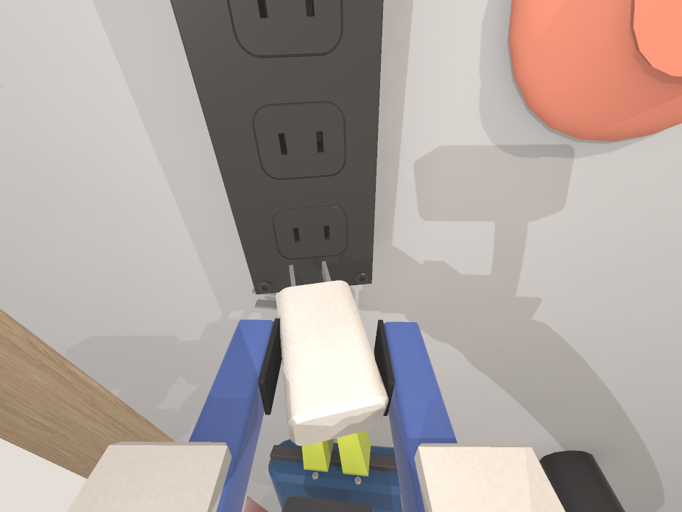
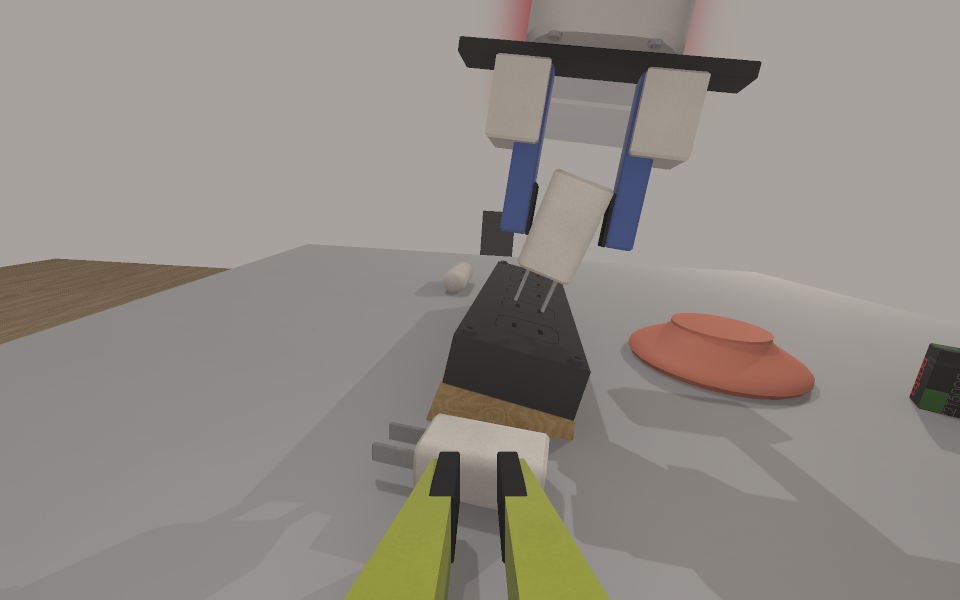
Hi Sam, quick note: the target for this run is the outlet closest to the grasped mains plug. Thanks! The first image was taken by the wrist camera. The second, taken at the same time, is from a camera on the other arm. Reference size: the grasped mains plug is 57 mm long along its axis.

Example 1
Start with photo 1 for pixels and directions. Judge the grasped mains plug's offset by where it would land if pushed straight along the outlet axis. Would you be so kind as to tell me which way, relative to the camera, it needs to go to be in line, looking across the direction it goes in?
Toward the camera
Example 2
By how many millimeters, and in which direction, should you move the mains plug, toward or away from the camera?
7.7 mm toward the camera
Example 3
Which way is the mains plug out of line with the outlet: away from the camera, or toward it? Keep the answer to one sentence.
It is out of line away from the camera.
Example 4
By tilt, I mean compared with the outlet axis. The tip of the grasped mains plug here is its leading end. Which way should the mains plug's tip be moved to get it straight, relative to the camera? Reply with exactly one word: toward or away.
away
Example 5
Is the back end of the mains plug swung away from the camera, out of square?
Yes
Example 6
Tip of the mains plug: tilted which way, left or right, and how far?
7.5° to the left
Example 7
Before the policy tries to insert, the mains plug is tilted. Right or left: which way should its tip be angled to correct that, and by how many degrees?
Right, 7.5 degrees
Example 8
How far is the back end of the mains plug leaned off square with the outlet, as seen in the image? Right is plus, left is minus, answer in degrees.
7.5°
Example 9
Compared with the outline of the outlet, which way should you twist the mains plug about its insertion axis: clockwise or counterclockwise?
Twist it counterclockwise.
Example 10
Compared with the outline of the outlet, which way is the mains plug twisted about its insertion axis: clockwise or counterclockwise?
It's twisted clockwise.
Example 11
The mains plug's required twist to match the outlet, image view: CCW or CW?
CCW
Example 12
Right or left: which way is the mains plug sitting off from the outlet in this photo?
left
